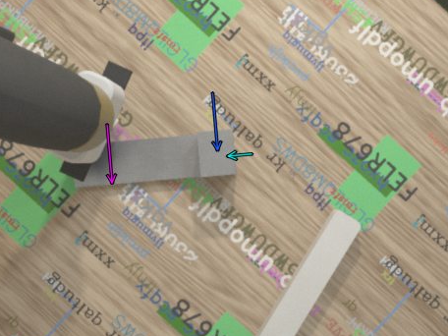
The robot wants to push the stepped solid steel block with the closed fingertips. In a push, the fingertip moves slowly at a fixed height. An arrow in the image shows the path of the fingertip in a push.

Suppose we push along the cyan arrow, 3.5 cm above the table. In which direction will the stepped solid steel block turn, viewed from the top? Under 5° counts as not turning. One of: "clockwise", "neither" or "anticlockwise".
neither
